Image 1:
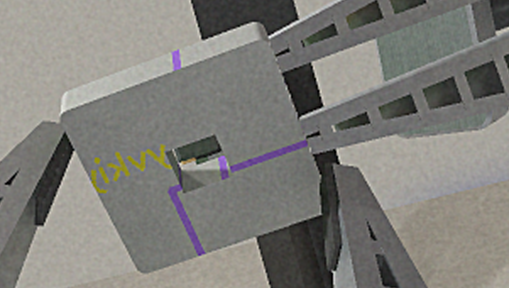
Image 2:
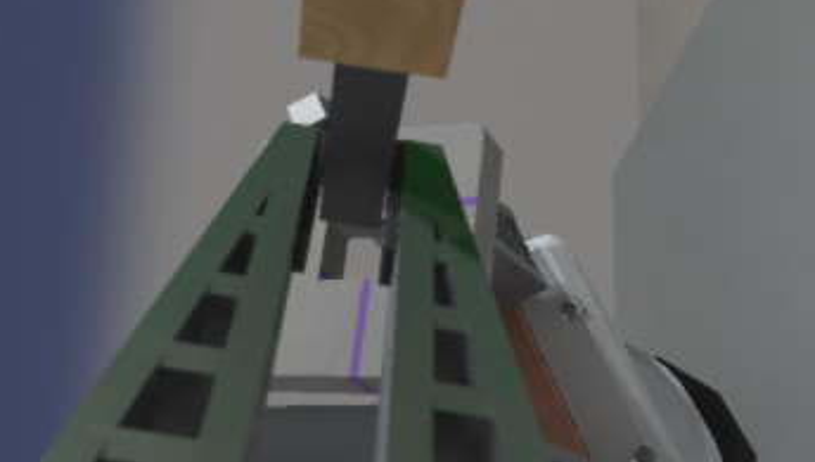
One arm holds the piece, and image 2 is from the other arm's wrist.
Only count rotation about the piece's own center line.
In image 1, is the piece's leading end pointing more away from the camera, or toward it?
away

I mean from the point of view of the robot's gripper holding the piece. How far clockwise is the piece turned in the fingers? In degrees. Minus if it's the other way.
-28

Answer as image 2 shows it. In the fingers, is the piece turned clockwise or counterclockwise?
clockwise

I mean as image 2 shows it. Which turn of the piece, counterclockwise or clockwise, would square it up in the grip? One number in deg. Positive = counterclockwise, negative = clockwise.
+28
